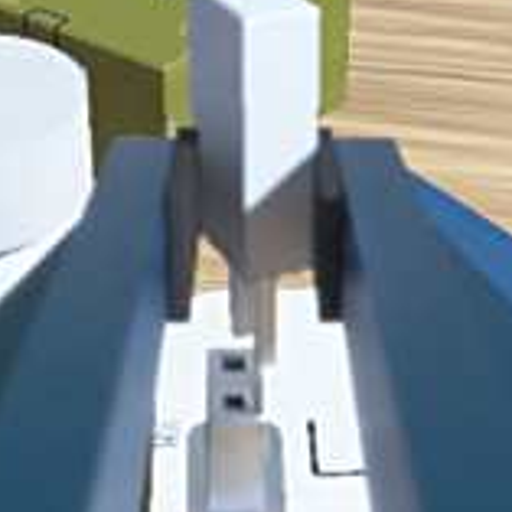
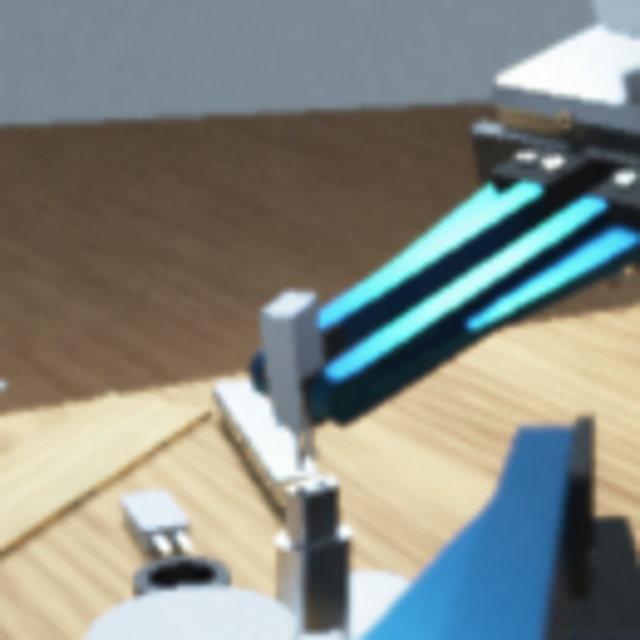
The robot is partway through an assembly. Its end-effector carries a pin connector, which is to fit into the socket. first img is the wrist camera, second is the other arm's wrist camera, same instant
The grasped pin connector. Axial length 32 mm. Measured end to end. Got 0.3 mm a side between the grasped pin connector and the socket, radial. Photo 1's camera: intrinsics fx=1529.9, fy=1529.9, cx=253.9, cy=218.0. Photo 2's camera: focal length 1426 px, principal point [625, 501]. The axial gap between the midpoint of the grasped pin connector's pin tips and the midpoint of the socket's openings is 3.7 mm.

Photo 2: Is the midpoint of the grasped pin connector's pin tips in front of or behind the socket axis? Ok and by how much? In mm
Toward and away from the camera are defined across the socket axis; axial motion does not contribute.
Behind, 1 mm

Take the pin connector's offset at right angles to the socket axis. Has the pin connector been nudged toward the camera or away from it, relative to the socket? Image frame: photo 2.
Away from it

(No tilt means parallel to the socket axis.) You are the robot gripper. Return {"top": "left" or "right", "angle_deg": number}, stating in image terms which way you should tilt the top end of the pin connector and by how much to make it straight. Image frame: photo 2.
{"top": "right", "angle_deg": 4}

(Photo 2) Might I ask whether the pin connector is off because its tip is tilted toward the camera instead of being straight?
No

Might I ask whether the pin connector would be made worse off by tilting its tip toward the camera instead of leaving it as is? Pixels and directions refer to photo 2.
No

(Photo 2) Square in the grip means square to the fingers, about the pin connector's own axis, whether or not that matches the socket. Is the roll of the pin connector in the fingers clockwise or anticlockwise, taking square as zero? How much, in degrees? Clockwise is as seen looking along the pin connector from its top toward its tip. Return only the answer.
Anticlockwise, 25 deg

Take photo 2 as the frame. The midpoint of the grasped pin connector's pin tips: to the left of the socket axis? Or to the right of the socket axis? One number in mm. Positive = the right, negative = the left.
-1

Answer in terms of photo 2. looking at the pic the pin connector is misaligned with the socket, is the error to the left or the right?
to the left

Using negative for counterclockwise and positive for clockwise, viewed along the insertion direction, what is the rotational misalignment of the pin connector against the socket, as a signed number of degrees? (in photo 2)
-23°

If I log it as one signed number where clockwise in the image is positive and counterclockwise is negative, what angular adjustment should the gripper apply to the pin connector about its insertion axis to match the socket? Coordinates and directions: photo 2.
23°
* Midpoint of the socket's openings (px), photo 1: [234, 380]
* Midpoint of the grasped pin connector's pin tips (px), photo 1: [252, 347]
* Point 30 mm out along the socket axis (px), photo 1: [231, 78]
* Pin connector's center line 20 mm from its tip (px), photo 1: [251, 137]
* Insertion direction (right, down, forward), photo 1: [0.00, 0.84, 0.55]
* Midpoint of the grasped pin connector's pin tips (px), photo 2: [306, 465]
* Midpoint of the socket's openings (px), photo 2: [312, 485]
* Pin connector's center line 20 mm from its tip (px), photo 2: [295, 367]
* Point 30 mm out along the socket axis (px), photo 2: [308, 334]
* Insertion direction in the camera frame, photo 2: [-0.06, 0.92, 0.39]
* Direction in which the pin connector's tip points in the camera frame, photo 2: [-0.01, 0.88, 0.47]
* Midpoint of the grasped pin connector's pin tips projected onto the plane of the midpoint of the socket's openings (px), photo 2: [307, 482]
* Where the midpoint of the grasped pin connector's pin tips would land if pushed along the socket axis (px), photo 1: [252, 380]

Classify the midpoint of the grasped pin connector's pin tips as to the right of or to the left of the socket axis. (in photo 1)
Right

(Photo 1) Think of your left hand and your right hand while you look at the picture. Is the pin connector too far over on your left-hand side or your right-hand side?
It's too far over on the right-hand side.
